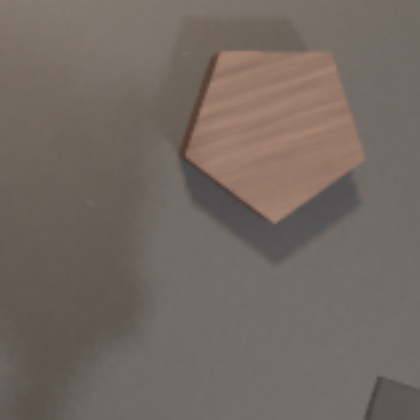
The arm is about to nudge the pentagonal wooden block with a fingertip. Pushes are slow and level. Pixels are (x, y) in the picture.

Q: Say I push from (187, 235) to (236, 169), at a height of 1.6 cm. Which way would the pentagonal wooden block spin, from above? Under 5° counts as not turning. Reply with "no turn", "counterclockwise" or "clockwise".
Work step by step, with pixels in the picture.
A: In the picture, it goes mostly up.
The center of mass is at (268, 129).
The push's line passes through the center of mass.
Pushing up, through the center of mass, slides it with almost no turn.
Answer: no turn
